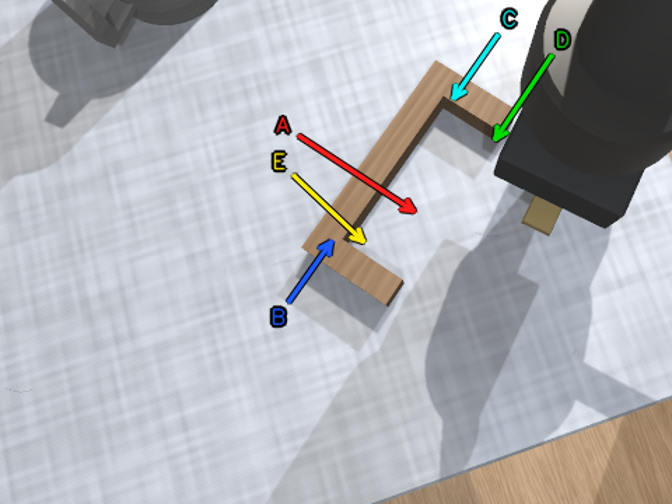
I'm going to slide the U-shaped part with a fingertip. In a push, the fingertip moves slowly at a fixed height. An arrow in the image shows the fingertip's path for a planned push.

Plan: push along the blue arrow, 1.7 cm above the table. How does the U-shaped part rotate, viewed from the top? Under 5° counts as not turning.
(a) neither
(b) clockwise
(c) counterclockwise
a
